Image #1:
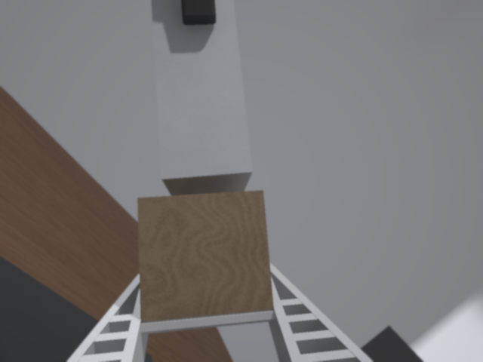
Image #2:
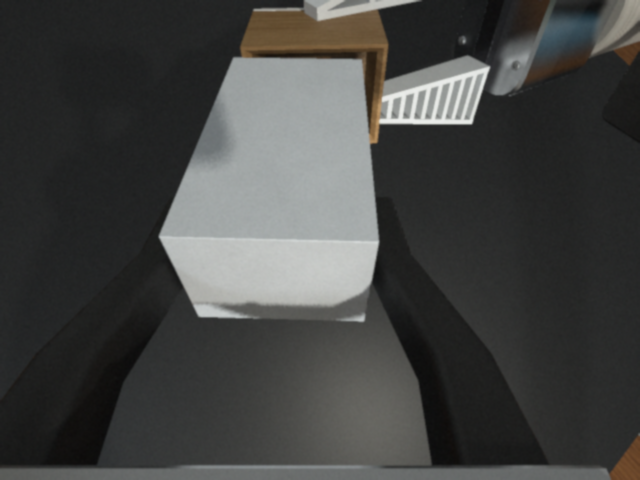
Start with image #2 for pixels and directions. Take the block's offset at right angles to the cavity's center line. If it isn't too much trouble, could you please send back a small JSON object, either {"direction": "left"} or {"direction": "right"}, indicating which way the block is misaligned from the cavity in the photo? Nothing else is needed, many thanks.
{"direction": "left"}
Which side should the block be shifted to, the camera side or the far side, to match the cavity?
The far side, 2.4 mm.
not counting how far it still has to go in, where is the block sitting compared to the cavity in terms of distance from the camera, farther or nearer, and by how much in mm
nearer, 2.4 mm
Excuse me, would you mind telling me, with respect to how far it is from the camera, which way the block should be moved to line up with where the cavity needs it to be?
Farther from the camera
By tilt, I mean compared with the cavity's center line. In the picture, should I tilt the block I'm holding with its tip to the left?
Yes
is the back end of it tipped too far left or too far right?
left
